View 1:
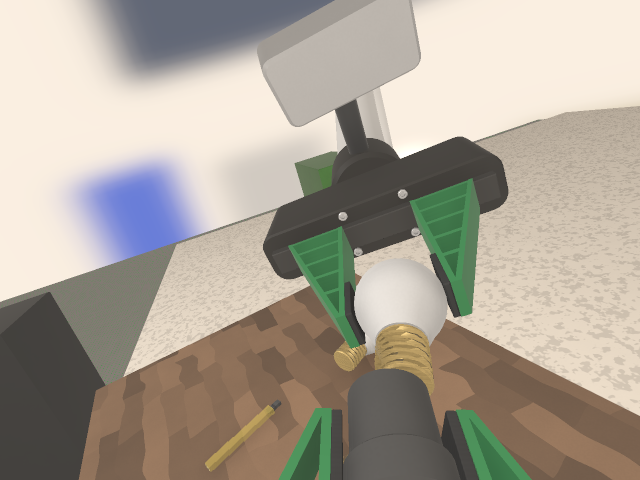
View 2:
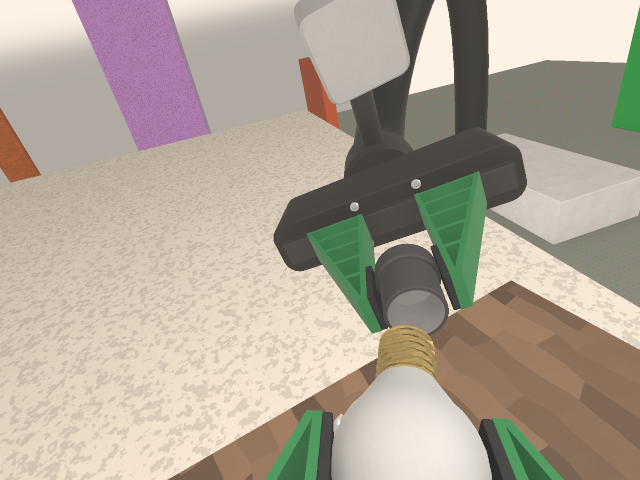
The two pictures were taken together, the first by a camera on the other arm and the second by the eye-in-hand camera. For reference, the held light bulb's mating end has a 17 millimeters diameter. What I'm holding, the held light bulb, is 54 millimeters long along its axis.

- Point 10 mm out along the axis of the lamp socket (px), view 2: (421, 334)
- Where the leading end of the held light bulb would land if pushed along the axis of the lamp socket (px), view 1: (408, 409)
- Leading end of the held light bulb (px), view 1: (404, 386)
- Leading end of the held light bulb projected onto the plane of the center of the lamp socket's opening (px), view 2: (402, 329)
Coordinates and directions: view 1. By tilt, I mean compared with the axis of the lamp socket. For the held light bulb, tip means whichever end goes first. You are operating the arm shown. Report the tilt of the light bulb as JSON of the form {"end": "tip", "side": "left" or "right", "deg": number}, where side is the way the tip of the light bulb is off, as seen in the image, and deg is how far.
{"end": "tip", "side": "left", "deg": 6.7}
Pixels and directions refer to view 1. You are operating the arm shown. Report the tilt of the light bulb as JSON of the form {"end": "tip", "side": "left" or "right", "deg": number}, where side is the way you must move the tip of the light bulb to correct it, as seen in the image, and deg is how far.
{"end": "tip", "side": "right", "deg": 6.7}
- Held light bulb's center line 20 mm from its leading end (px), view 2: (406, 398)
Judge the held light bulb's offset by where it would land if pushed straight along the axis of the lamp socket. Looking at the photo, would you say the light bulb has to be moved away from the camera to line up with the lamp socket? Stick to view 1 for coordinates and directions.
No
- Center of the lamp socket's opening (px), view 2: (415, 313)
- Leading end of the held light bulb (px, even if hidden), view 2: (405, 345)
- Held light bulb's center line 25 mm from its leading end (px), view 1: (400, 325)
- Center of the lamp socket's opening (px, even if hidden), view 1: (387, 396)
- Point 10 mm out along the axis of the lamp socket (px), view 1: (383, 367)
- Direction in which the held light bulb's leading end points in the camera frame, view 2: [0.20, -0.45, 0.87]
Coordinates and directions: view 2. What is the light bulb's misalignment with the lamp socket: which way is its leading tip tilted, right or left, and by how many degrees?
Right, 6.6 degrees
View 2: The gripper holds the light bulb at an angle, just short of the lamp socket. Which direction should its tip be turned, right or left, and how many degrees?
Left, 6.6 degrees
